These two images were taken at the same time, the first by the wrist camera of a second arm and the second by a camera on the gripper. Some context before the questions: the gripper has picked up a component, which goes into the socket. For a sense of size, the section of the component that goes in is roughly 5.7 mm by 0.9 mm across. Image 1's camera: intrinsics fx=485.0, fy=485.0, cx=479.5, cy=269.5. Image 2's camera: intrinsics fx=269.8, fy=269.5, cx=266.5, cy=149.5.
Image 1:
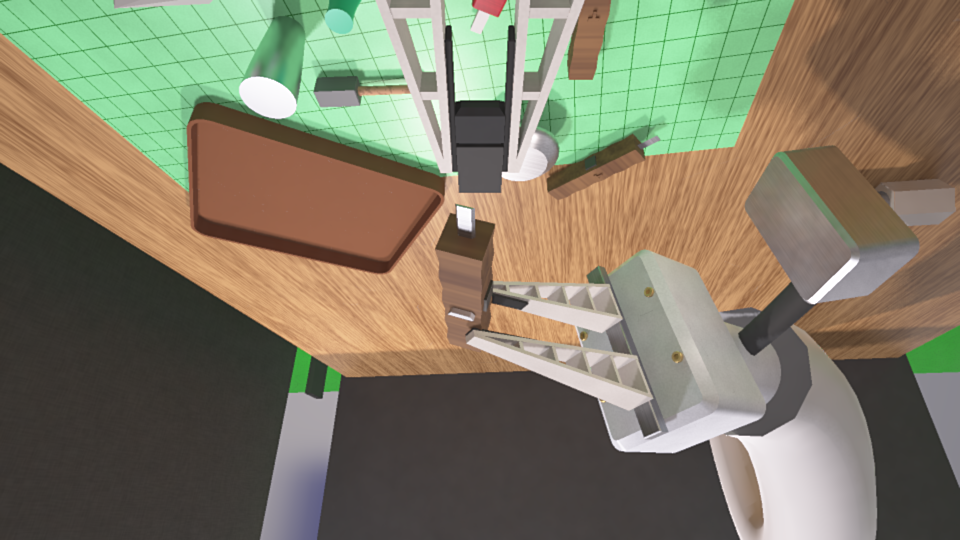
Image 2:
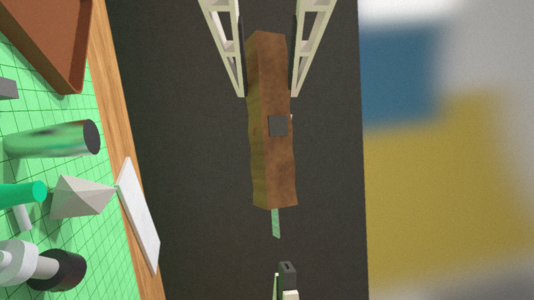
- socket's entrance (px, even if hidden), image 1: (479, 186)
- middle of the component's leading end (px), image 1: (464, 206)
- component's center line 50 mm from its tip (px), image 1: (468, 295)
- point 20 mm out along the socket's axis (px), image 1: (479, 237)
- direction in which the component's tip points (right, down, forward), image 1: [0.00, -0.52, -0.85]
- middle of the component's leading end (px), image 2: (276, 236)
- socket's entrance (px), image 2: (287, 266)
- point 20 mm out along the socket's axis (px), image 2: (286, 217)
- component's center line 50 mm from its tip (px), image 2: (268, 118)
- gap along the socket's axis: 10.9 mm
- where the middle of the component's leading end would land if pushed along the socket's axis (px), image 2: (276, 262)
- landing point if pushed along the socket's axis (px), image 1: (463, 177)
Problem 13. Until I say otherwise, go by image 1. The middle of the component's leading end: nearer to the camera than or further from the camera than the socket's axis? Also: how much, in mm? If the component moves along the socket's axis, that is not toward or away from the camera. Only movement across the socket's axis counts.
further, 3.4 mm
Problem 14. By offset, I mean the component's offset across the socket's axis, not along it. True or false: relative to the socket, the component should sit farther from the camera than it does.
False
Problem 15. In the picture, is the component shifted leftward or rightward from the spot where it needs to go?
It's shifted leftward.
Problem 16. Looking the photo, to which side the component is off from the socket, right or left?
Left
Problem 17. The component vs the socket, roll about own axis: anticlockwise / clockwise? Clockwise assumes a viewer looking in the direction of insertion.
anticlockwise
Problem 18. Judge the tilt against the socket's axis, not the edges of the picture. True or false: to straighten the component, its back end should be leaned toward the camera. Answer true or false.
true
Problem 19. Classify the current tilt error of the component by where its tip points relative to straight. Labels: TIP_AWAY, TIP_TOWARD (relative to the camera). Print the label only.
TIP_TOWARD
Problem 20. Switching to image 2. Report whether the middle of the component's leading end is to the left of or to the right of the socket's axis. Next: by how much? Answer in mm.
left, 4.2 mm
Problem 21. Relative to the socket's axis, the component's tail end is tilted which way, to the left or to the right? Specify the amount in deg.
left, 4°
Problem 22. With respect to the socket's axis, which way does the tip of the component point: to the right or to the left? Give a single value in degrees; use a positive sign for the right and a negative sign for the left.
+4
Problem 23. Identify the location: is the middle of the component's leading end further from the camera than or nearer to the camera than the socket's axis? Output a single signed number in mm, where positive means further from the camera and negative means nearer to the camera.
+3.4
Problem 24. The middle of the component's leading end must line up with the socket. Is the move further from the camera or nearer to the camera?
nearer
